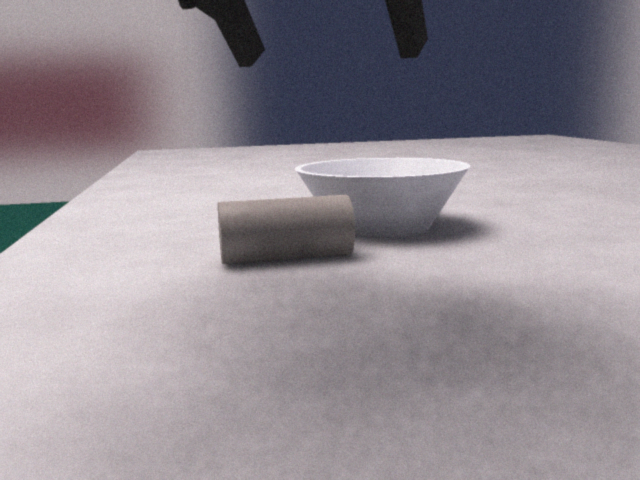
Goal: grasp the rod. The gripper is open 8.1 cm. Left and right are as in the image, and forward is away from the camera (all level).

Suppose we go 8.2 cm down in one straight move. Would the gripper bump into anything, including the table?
Yes.
